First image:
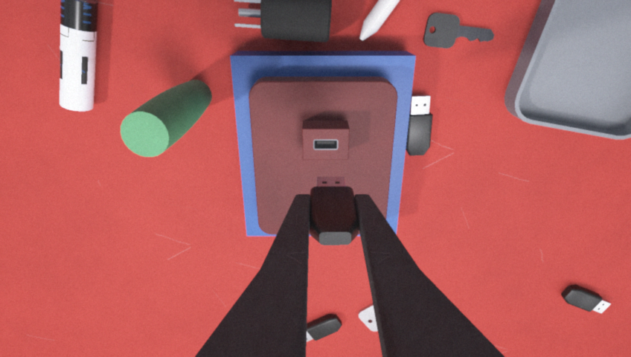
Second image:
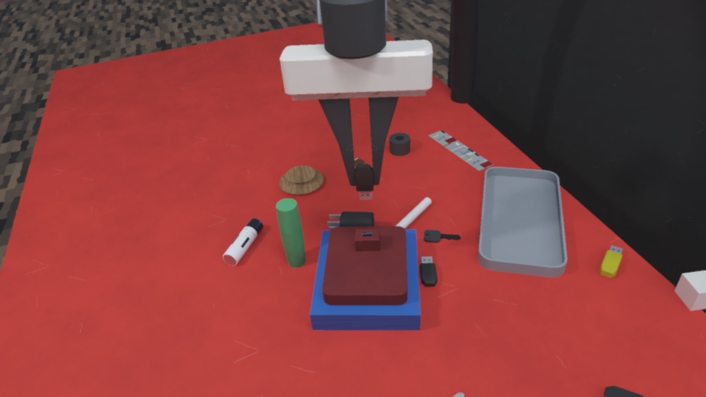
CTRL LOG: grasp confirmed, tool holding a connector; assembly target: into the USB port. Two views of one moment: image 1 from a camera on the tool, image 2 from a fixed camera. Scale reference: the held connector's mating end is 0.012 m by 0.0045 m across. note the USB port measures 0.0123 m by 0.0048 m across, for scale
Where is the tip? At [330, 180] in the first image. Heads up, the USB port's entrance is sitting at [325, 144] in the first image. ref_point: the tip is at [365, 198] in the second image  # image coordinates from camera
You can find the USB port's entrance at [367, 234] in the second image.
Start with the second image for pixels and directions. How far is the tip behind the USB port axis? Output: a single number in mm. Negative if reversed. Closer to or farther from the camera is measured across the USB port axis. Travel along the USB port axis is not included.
0.5
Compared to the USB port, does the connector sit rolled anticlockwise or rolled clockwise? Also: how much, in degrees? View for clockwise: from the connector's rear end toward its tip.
0°
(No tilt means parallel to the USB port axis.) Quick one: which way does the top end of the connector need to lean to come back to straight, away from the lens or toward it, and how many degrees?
Away from the lens, 3°
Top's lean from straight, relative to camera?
3° toward the camera.
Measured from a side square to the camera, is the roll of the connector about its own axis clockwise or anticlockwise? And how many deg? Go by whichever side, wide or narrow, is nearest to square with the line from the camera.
Can't tell exactly from this view: probably between 9° clockwise and 22° anticlockwise. I'd look again from closer, or from another side.
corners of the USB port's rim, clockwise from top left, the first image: [314, 140], [337, 140], [336, 148], [314, 148]
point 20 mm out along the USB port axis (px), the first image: [326, 158]
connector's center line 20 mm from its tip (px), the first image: [332, 205]
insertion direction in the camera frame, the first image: [0.00, -0.42, 0.91]
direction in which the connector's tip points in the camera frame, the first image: [0.00, -0.47, 0.88]
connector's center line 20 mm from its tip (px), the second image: [364, 182]
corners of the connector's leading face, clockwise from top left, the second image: [359, 196], [371, 196], [371, 199], [359, 199]
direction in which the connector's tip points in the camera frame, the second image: [0.07, 0.76, 0.65]
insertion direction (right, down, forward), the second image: [0.07, 0.79, 0.61]
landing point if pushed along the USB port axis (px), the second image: [368, 234]
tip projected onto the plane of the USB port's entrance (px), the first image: [327, 143]
